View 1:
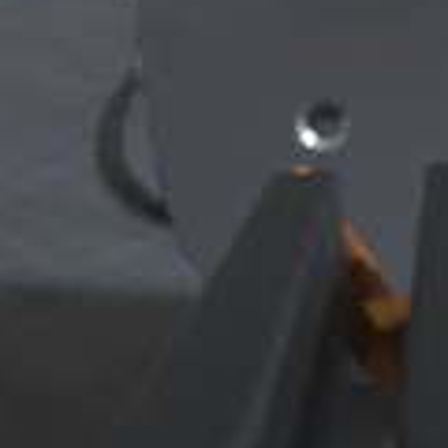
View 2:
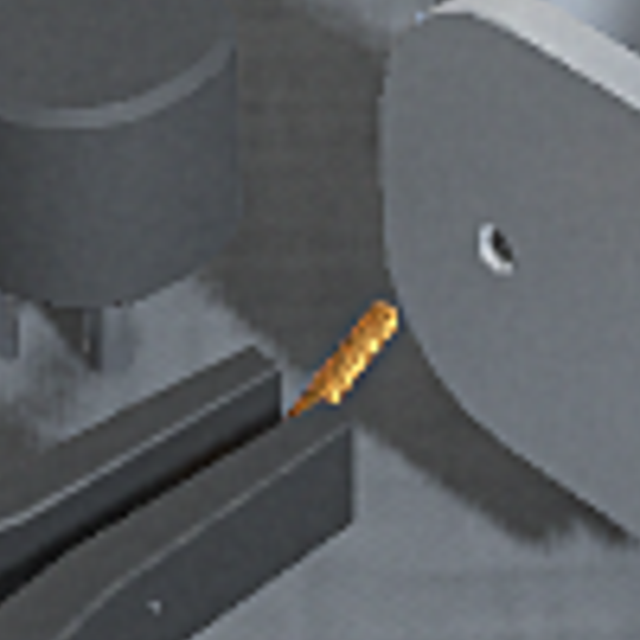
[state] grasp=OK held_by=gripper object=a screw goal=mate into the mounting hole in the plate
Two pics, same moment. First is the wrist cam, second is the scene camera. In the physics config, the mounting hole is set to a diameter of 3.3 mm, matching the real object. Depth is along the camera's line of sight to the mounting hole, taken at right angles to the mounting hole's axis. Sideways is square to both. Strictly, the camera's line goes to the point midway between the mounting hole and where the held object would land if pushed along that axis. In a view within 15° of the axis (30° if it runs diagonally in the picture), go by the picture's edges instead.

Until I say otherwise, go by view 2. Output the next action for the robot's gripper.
Swing the screw's rear end 16° toward the top of the picture and 14° to the far side, pivoting on its tip. Then push it straight in.
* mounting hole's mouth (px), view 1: [323, 124]
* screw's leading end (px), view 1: [298, 184]
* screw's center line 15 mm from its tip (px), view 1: [347, 264]
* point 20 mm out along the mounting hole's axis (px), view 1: [287, 216]
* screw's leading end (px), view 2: [384, 315]
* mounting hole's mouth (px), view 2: [496, 250]
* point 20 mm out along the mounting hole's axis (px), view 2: [335, 345]
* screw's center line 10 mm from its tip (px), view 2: [333, 381]
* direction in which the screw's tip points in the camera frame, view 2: [0.40, -0.54, 0.74]
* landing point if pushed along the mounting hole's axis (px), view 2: [495, 250]
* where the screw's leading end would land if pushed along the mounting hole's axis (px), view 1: [322, 123]
